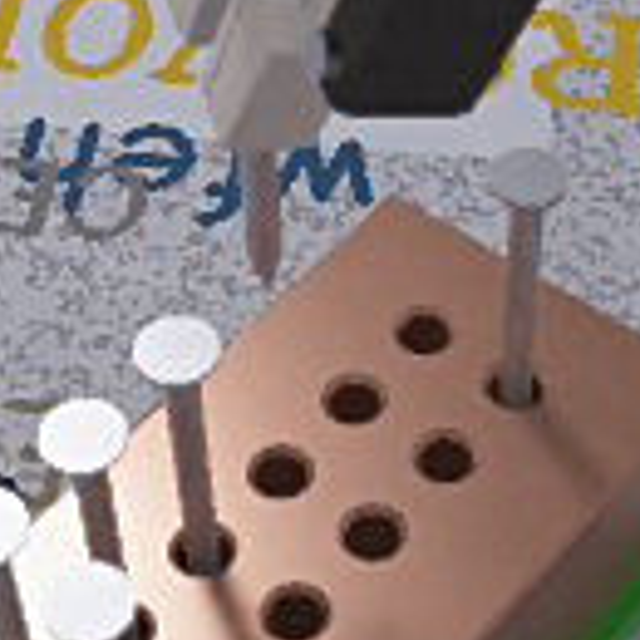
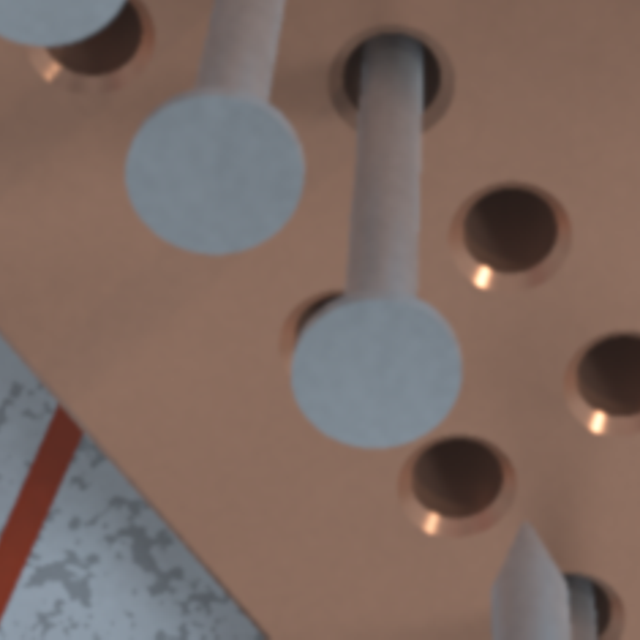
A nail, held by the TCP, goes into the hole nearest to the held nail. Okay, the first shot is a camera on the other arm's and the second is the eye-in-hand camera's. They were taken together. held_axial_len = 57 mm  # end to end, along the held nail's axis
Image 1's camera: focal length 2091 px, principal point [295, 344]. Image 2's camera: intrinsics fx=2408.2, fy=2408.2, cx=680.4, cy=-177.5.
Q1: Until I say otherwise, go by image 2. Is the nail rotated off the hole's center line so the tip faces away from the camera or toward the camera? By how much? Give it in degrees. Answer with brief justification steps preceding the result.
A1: If it were straight, the nail would be seen about 35° from end-on
It's seen about 35° from end-on
Its tail end leans 35 - 35 = 0°
So: 0°
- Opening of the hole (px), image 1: [280, 472]
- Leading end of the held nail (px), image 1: [267, 288]
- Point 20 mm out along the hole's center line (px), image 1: [272, 369]
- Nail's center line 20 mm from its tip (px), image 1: [258, 160]
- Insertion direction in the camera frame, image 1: [0.04, 0.64, 0.77]
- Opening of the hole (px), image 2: [510, 237]
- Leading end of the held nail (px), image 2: [525, 526]
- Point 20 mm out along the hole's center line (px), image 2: [518, 390]
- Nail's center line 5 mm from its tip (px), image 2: [528, 580]
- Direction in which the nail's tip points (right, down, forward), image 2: [-0.09, -0.31, 0.95]
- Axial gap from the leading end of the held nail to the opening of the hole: 34.2 mm
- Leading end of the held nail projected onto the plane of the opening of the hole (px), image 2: [510, 238]
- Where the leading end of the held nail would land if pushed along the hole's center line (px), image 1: [281, 471]
